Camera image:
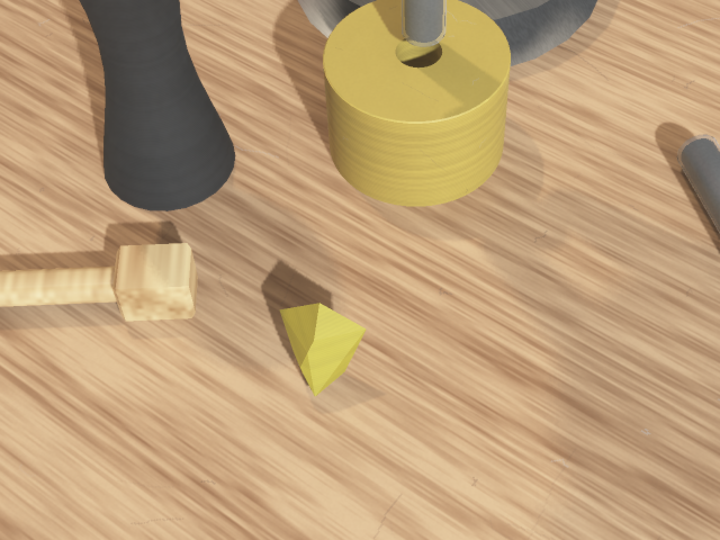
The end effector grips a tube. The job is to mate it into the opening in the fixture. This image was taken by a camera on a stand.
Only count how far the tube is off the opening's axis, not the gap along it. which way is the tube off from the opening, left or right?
right
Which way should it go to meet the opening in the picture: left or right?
Left
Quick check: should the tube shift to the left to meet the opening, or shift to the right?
It should shift to the left.
